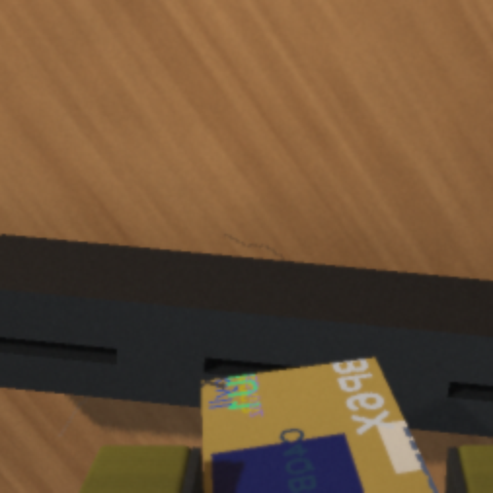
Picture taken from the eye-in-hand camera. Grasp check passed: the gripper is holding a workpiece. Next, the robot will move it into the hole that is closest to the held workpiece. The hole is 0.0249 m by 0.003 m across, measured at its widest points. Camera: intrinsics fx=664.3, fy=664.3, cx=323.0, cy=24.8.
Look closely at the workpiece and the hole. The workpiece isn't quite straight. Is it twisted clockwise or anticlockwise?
anticlockwise
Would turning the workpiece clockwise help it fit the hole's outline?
Yes.
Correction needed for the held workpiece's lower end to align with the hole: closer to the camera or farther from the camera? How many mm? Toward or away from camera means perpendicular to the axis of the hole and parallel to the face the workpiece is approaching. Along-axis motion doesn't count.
10.9 mm farther
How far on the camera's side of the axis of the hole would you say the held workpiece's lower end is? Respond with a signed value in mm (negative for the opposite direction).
+10.9
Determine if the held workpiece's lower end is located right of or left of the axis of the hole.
Right
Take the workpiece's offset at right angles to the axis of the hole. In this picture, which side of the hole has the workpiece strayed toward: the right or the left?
It has strayed toward the right.
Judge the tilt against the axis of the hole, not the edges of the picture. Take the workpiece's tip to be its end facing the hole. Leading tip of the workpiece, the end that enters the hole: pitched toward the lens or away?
Away
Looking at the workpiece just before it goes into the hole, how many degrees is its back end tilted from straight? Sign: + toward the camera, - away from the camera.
+11°
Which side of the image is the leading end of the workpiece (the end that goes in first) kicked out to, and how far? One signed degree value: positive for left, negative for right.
13°
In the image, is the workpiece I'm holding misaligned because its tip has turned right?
No
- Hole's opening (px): (281, 372)
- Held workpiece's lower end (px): (290, 375)
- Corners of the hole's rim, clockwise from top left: (204, 357), (360, 372), (358, 388), (203, 373)
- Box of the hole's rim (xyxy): [203, 357, 360, 388]
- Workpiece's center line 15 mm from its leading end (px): (309, 453)
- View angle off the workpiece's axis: 34 degrees
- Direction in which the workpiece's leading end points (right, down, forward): [-0.20, -0.09, 0.98]
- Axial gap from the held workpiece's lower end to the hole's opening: 12.2 mm
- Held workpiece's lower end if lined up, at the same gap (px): (272, 438)
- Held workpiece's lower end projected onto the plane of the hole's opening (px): (297, 315)
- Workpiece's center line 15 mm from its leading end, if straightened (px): (277, 473)
